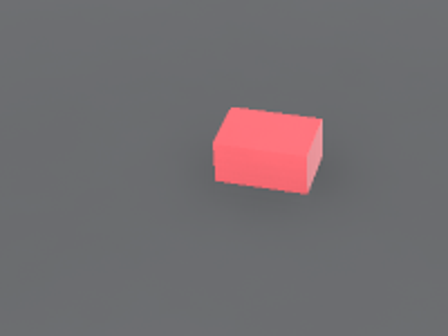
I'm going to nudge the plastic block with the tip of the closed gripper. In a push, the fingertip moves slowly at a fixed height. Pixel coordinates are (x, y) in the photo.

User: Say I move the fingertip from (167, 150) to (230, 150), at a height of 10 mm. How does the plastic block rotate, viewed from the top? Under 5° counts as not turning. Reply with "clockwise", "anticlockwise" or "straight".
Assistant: straight
